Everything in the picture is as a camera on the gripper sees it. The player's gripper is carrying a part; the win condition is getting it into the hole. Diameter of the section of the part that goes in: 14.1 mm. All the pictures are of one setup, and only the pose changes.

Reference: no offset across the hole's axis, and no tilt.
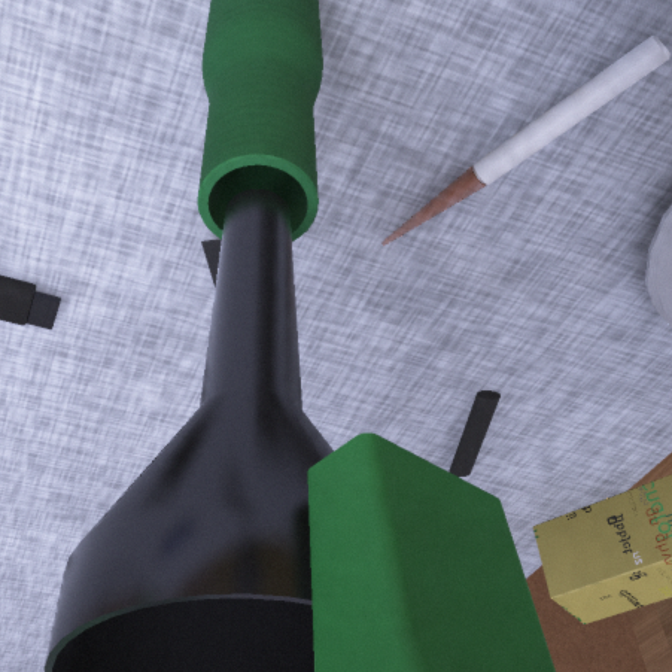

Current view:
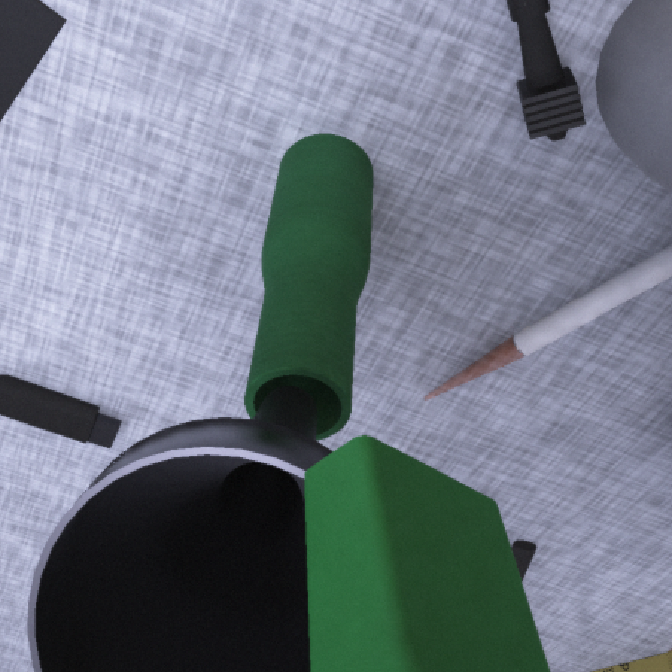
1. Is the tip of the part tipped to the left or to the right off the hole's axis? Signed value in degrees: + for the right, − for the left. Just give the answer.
3

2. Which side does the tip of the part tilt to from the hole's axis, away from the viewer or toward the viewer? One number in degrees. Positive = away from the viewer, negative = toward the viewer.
30

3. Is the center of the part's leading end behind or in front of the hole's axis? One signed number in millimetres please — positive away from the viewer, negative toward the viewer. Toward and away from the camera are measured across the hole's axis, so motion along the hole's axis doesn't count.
-1
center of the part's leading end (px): x=289, y=413

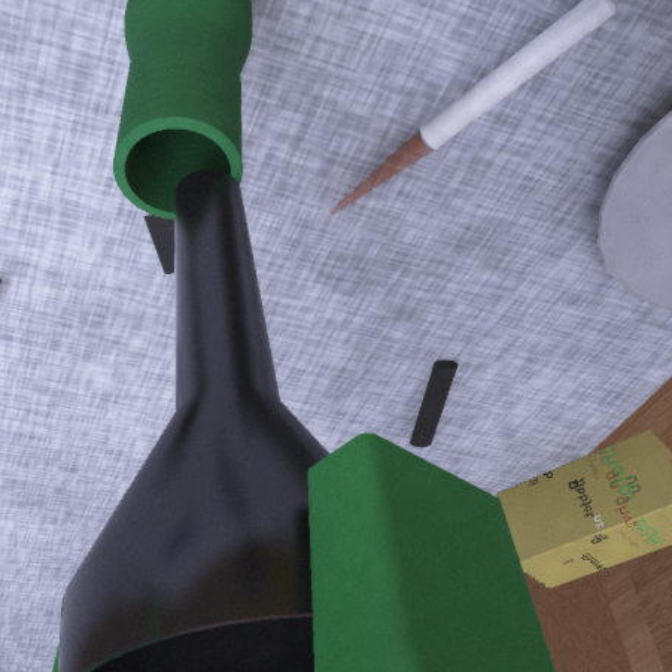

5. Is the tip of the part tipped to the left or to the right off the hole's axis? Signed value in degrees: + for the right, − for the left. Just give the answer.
-5

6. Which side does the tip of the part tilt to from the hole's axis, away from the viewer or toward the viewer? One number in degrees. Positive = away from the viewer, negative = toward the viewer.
-2

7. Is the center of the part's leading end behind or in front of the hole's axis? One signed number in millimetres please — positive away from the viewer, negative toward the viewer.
4
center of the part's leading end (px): x=207, y=195

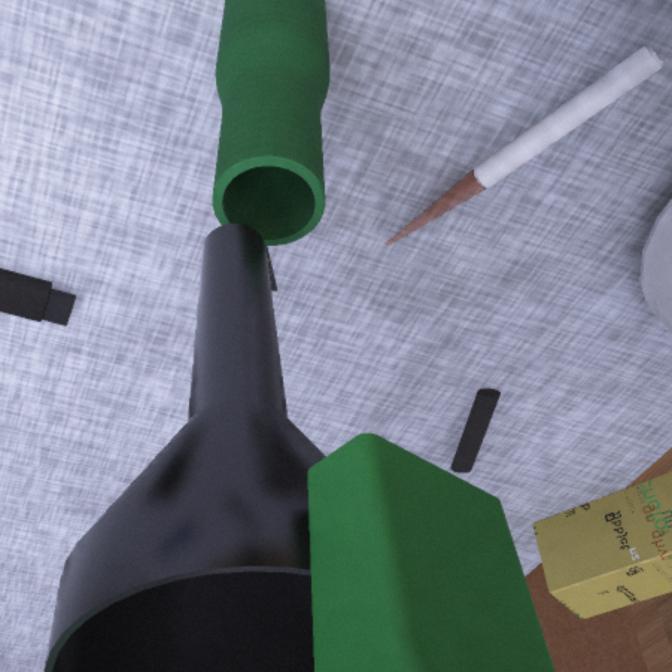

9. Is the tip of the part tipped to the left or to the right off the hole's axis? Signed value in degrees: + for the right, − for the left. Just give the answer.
-3

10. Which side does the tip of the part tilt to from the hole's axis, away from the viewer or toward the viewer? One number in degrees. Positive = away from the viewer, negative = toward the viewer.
6

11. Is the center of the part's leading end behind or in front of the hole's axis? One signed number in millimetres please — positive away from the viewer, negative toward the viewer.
2
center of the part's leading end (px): x=234, y=249

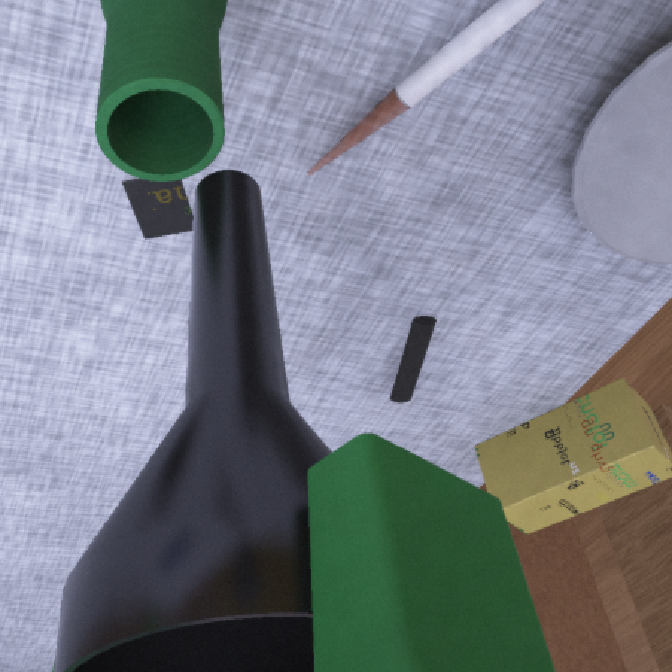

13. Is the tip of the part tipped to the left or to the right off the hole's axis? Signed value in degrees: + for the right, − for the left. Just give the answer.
1

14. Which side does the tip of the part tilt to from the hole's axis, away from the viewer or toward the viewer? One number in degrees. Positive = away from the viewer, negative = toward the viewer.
0

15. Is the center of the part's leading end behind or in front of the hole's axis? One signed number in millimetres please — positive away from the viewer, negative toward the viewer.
8
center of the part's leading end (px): x=227, y=195

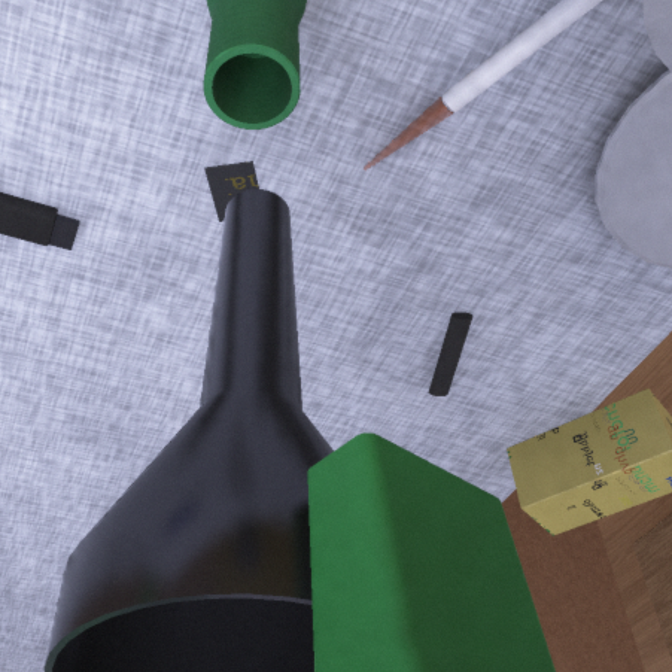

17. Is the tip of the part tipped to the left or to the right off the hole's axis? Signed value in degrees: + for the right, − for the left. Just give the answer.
0

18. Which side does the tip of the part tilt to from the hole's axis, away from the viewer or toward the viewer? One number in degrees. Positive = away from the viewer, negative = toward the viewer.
0

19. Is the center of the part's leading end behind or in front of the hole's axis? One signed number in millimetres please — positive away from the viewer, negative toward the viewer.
-3
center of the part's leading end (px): x=257, y=215

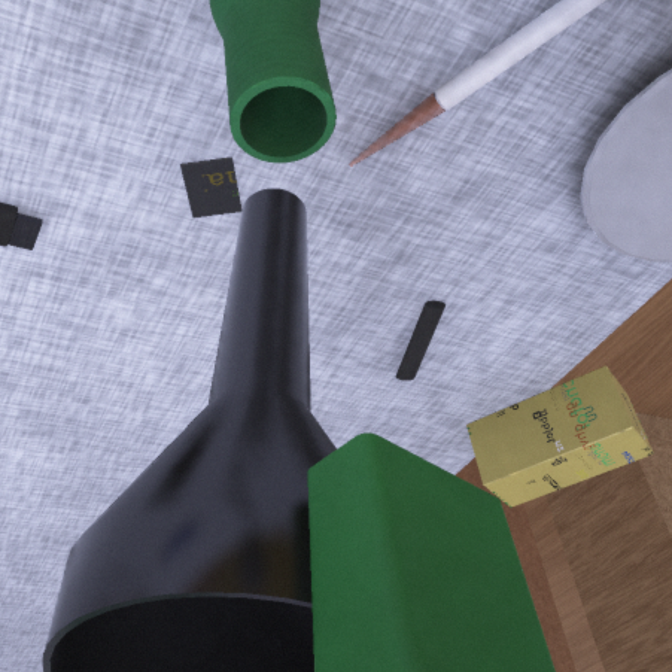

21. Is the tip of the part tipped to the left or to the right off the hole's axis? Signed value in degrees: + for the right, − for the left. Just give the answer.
7

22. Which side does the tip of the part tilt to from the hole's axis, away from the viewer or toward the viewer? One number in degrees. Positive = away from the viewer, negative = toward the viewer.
5

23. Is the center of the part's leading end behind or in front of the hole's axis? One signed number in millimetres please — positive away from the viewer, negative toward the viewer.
-2
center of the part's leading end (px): x=274, y=214

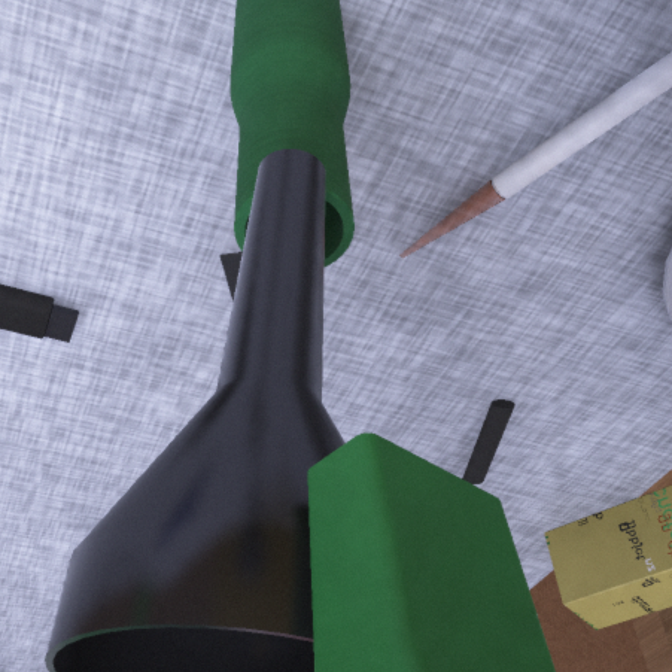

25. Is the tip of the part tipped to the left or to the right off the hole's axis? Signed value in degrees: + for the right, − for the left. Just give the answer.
5

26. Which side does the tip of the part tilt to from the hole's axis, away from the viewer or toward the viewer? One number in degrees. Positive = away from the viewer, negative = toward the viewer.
-7

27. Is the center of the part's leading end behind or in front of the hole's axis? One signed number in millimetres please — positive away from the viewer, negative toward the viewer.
-13
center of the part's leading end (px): x=292, y=174
